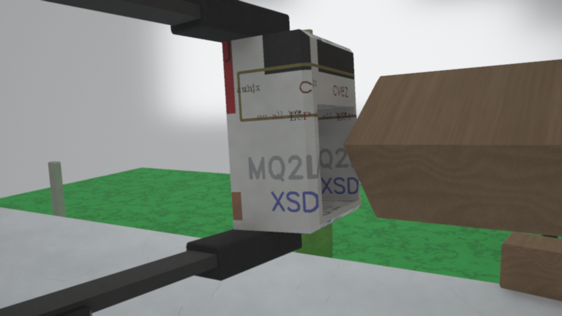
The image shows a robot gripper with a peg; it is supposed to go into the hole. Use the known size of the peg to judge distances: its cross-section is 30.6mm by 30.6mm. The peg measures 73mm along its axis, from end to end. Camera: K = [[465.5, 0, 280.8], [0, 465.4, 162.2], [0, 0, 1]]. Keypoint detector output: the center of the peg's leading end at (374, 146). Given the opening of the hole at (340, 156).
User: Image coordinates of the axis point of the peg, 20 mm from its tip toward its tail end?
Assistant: (440, 147)
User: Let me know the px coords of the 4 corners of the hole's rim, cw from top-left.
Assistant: (316, 104), (354, 106), (358, 199), (322, 216)
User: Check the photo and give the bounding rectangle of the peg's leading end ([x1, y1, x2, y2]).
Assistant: [343, 81, 400, 211]
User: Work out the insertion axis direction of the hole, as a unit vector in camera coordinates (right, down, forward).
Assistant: [-0.88, 0.02, 0.47]
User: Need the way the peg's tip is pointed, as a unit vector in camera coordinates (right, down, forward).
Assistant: [-0.80, -0.02, 0.59]
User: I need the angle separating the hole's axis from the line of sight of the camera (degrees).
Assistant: 69
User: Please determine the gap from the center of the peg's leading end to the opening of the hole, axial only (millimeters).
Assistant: 9
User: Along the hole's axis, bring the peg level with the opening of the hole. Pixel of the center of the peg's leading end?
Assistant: (347, 148)
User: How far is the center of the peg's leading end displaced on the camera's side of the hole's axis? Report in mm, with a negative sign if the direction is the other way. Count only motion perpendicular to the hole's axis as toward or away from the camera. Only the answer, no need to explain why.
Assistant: -7
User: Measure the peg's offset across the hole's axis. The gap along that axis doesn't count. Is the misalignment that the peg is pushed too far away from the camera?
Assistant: Yes
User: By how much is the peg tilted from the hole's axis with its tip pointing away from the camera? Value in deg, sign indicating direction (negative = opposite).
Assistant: 9
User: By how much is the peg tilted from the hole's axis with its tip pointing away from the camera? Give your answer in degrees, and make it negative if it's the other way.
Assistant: 9
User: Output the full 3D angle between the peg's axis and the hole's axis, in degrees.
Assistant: 9
